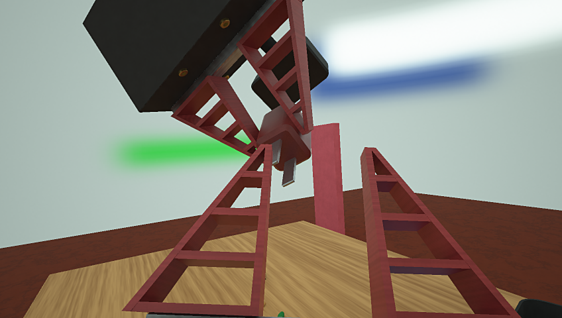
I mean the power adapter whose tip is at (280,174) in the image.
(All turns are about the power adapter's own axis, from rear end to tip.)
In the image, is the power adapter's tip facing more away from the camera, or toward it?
Toward
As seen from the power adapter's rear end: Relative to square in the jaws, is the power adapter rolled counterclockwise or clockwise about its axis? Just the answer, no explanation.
Counterclockwise
